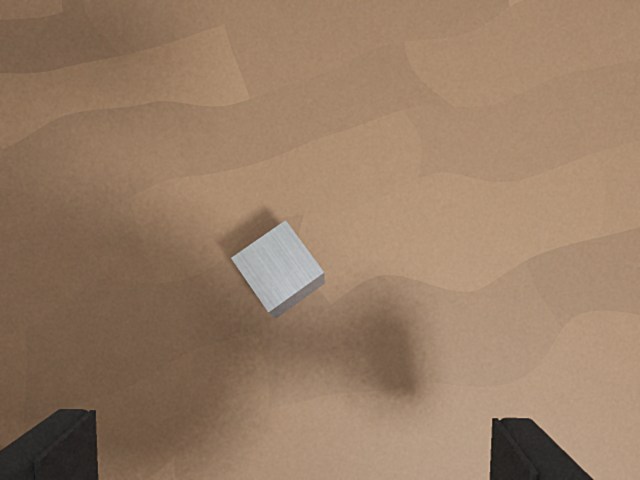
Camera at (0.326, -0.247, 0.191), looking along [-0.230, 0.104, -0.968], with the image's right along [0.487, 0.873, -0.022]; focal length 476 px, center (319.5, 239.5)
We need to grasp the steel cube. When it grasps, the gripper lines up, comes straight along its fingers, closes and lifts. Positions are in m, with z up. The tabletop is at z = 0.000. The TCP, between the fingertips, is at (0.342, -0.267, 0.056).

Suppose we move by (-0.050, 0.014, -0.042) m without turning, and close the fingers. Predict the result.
It's held firmly, and lifts cleanly.

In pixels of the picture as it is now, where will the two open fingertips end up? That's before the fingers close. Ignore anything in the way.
(135, 287) and (408, 291)
